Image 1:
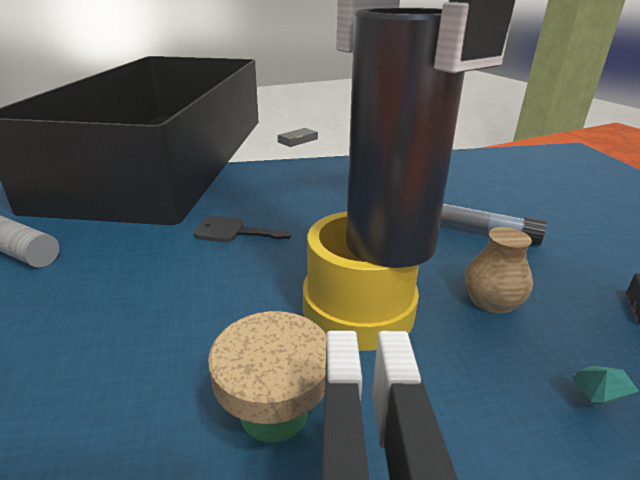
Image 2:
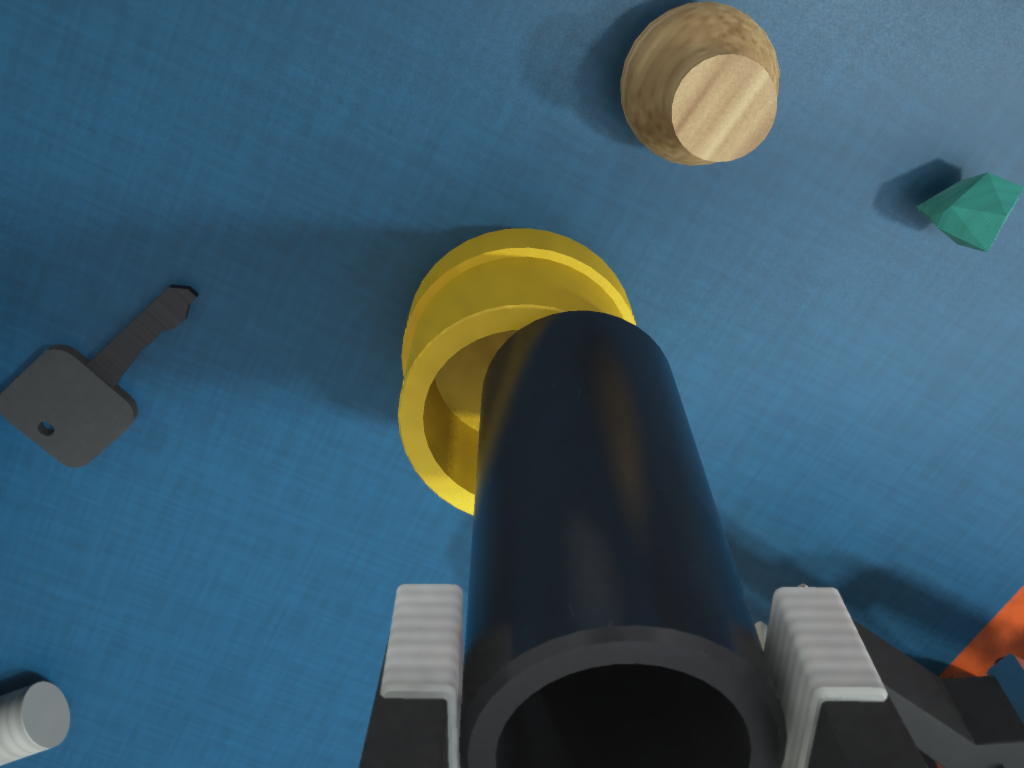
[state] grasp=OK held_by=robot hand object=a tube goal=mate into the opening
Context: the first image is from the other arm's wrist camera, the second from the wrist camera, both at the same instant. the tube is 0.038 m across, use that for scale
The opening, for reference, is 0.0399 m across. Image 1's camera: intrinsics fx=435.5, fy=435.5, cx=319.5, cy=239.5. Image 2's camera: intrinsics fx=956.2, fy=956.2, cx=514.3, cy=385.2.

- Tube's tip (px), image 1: [390, 242]
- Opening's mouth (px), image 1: [364, 236]
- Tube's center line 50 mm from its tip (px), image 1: [401, 126]
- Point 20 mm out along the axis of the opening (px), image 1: [367, 195]
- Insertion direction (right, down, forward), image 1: [-0.01, 0.86, 0.52]
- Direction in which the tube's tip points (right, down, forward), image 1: [0.00, 0.85, 0.52]
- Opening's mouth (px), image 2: [523, 421]
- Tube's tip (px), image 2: [578, 399]
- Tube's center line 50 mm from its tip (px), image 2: [597, 557]
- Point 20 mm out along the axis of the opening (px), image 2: [525, 475]
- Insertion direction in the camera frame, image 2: [-0.01, -0.45, 0.89]
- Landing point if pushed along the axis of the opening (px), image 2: [578, 398]
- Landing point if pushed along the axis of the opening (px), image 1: [390, 243]

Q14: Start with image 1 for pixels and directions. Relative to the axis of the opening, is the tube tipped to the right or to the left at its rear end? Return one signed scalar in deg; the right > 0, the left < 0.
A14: -1

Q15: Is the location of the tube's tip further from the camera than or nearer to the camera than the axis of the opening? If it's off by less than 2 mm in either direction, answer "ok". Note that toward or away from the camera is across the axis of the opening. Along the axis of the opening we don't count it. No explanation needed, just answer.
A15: Nearer

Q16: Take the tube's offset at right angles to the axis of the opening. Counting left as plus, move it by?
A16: 11 mm

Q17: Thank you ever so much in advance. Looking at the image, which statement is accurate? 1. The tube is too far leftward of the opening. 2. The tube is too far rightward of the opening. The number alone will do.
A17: 2

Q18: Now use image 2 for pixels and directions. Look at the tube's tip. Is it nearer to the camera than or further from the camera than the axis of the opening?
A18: Nearer
